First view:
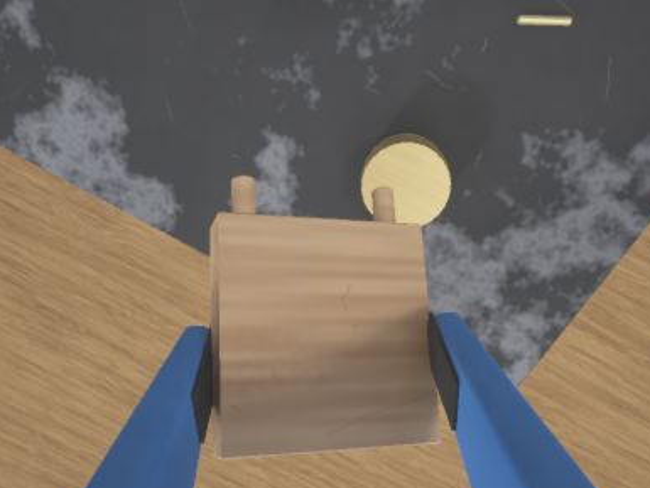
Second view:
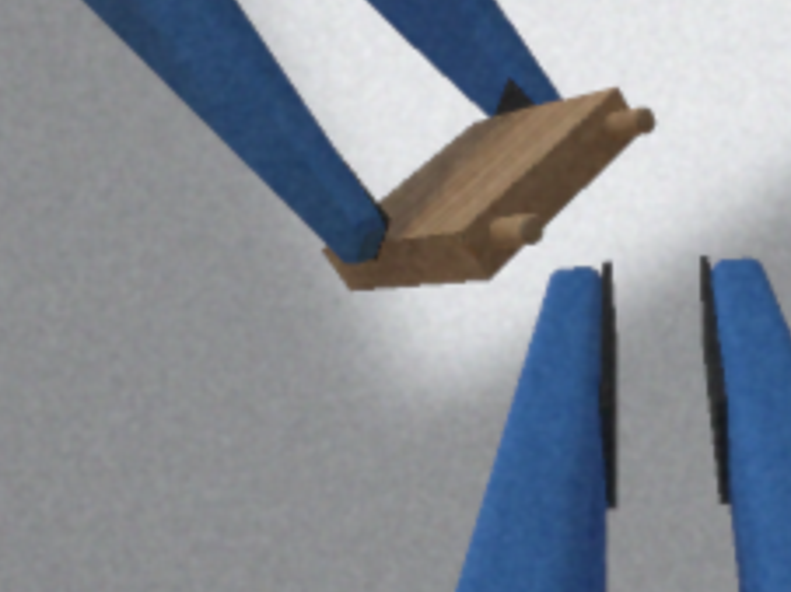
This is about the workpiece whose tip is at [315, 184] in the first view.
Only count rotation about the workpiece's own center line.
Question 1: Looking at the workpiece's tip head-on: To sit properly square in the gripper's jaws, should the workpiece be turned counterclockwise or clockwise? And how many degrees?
Clockwise, 20°
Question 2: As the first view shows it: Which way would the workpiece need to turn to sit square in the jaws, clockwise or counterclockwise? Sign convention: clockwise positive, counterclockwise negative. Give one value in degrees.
-20
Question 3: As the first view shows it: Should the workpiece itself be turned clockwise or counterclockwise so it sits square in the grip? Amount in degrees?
Counterclockwise, 20°
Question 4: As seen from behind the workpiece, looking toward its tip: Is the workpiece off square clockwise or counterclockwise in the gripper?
Clockwise
